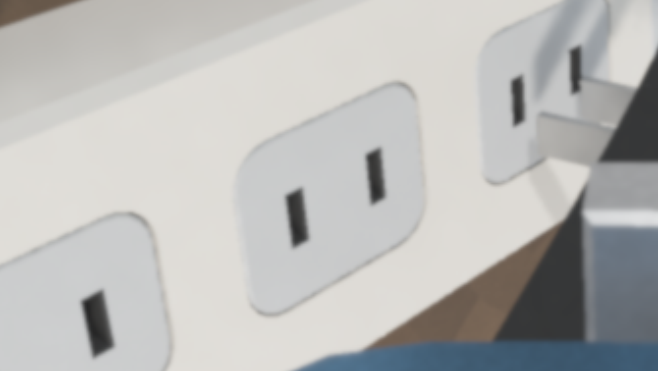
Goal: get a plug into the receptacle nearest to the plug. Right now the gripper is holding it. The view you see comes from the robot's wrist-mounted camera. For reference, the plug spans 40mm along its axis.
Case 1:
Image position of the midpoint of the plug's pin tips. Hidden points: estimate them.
x=560, y=114
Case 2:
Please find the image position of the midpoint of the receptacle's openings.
x=547, y=85
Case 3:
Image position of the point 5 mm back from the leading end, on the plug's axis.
x=590, y=121
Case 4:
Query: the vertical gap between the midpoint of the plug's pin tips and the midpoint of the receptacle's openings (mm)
2.9
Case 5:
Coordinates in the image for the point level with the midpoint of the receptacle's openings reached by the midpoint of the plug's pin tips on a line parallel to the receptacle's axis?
x=544, y=109
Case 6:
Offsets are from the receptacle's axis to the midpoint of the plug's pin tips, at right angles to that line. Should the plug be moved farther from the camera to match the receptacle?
No
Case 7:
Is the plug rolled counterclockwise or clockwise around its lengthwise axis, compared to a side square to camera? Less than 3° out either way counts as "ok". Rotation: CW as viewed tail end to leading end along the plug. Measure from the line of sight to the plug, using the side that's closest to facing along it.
Counterclockwise
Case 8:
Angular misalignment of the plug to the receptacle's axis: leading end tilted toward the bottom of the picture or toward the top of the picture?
Down
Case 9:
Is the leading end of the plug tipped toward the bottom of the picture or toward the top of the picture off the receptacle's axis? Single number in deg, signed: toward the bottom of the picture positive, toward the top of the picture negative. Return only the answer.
5
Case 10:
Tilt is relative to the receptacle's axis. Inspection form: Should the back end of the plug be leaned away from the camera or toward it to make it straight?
The back end should be leaned 9° toward the camera.
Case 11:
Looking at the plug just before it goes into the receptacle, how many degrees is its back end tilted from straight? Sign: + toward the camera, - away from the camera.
-9°
